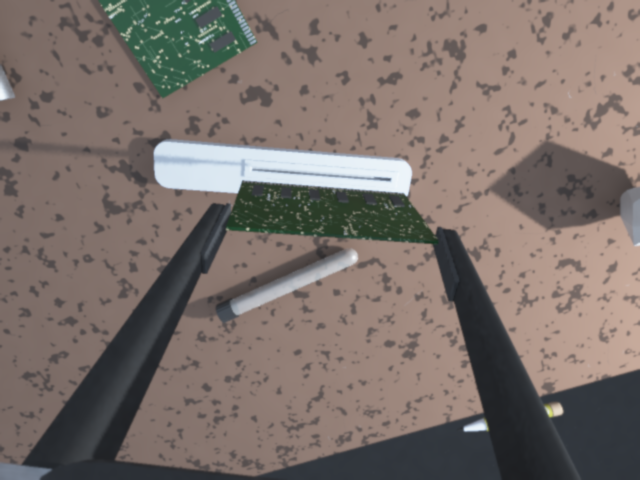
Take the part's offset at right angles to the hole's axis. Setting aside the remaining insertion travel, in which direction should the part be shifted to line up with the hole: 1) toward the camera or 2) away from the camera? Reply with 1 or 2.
2
